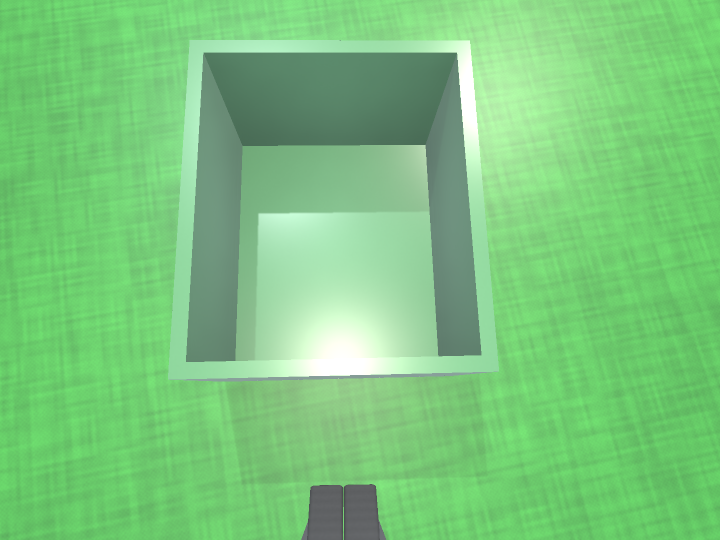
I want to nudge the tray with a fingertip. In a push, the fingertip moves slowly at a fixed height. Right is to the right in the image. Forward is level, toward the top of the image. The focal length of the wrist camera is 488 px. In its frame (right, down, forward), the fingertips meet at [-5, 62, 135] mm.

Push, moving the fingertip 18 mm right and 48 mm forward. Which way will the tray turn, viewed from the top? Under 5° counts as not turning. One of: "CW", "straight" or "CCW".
CCW

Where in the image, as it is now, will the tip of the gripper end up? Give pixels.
[403, 320]

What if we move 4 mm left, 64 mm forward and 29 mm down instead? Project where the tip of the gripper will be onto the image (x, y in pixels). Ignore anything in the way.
[333, 286]

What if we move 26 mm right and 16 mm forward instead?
[434, 432]
